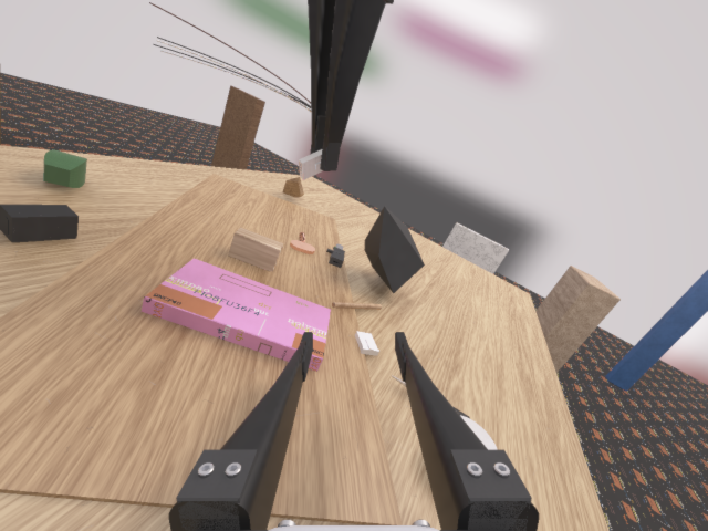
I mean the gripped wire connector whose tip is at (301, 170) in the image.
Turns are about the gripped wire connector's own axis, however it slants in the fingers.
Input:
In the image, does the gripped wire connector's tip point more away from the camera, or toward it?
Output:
Toward
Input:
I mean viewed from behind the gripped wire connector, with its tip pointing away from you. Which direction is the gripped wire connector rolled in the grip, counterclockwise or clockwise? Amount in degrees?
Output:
Counterclockwise, 13 degrees
